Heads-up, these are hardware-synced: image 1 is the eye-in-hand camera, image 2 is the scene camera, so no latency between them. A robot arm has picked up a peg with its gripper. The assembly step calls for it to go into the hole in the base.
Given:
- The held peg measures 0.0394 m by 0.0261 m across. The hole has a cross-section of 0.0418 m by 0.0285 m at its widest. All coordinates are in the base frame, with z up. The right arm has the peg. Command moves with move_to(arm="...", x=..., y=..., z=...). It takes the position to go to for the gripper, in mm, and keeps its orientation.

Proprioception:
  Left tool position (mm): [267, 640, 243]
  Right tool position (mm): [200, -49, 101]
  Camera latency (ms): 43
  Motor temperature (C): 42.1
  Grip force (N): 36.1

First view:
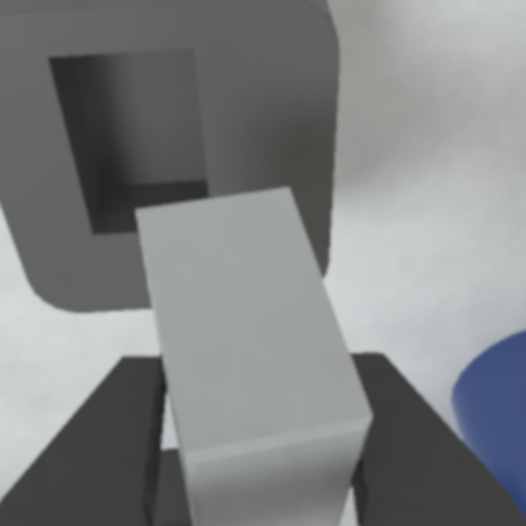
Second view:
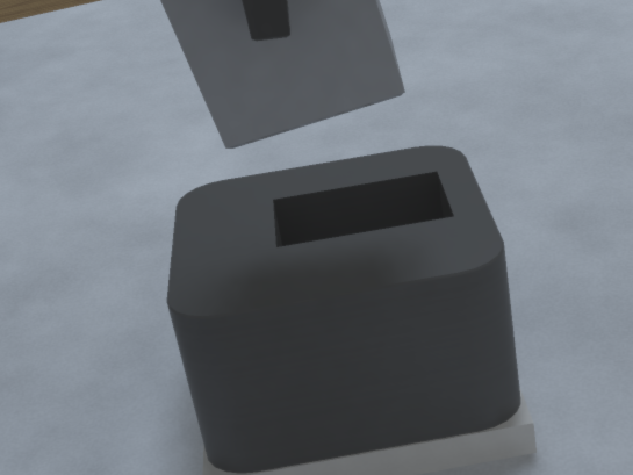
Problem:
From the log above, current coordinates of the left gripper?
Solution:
[267, 640, 243]
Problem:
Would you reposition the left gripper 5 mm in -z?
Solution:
move_to(arm="left", x=267, y=640, z=238)
